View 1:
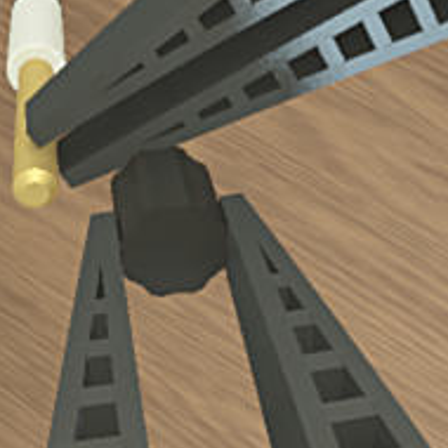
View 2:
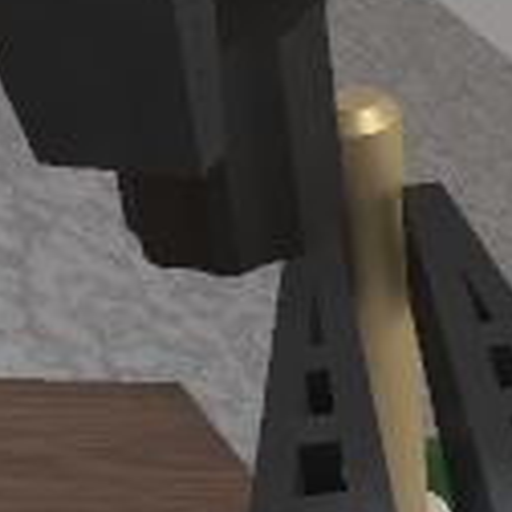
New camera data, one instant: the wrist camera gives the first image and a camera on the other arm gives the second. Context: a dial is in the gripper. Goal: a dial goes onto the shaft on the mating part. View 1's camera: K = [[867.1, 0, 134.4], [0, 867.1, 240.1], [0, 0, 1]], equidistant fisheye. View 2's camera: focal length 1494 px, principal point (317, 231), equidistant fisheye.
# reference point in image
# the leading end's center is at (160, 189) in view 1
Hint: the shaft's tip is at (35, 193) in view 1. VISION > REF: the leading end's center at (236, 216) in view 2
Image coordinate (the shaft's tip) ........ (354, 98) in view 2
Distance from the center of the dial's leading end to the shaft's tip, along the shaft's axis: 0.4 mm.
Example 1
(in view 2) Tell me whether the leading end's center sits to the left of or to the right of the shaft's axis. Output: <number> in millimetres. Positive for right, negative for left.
-11
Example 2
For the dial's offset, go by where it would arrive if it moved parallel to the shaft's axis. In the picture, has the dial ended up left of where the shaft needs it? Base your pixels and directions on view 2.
Yes
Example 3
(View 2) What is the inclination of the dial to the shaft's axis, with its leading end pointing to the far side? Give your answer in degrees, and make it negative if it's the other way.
0
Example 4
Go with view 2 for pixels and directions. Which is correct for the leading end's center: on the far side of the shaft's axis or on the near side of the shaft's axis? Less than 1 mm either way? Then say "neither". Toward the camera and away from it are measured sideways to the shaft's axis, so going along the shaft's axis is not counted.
near side
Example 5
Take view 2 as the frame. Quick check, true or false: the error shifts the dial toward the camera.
True
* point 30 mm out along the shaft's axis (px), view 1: (36, 301)
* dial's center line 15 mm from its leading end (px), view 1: (171, 238)
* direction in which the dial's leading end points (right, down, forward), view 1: [-0.10, -0.57, 0.82]
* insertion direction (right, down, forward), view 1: [-0.10, -0.56, 0.82]
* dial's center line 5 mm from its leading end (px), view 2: (228, 163)
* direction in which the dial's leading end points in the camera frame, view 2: [0.10, 0.84, 0.54]
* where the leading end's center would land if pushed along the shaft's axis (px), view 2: (236, 220)
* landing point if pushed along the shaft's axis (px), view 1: (160, 188)
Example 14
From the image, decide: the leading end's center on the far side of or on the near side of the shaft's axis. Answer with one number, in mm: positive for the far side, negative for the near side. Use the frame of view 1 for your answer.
+2
